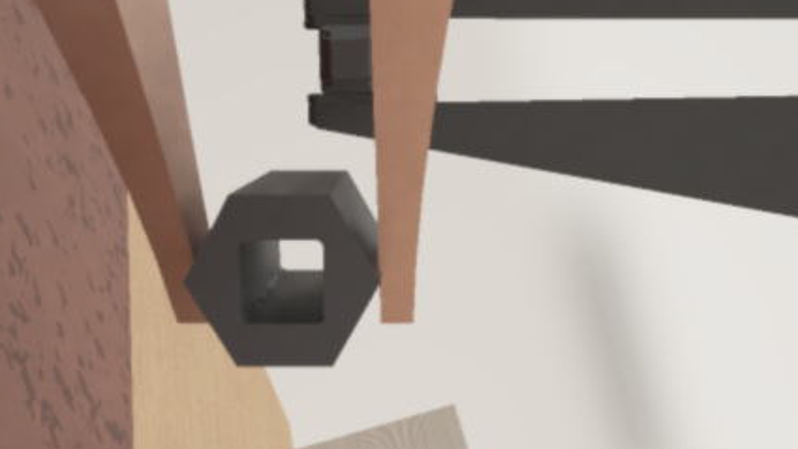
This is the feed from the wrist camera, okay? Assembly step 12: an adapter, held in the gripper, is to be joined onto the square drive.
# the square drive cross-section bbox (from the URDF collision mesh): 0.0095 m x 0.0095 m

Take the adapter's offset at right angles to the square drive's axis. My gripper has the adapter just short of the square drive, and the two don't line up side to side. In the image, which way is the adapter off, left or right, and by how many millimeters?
Left, 6.5 mm
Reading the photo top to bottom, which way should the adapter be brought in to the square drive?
Toward the top
